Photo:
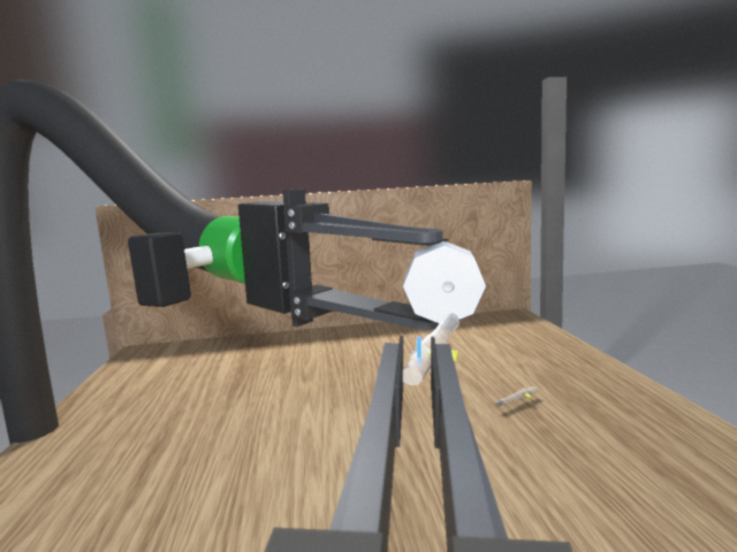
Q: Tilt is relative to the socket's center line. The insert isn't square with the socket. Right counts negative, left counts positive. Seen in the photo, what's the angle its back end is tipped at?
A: 16°
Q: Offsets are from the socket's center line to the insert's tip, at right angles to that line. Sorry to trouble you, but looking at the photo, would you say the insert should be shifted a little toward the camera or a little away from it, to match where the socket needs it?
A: toward
